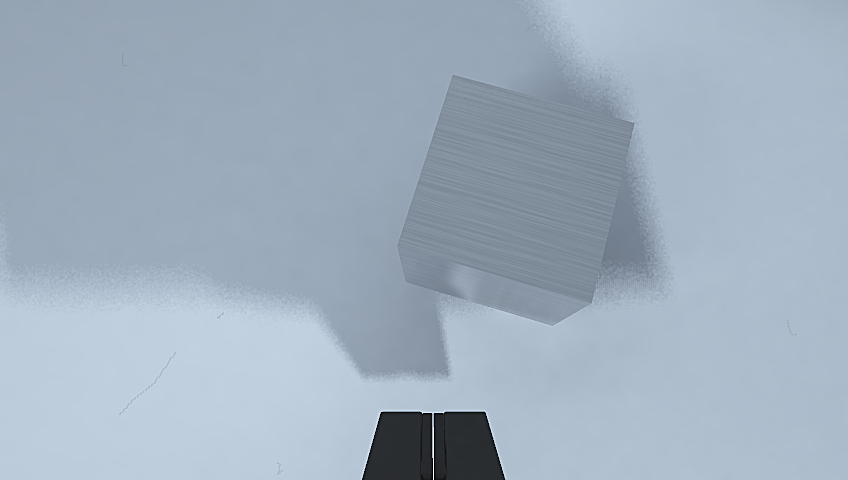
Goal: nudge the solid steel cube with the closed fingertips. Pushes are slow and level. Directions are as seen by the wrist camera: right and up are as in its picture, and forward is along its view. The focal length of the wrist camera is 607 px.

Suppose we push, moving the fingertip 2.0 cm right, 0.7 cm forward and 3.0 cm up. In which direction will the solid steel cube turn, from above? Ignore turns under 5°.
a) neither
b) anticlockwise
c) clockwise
b
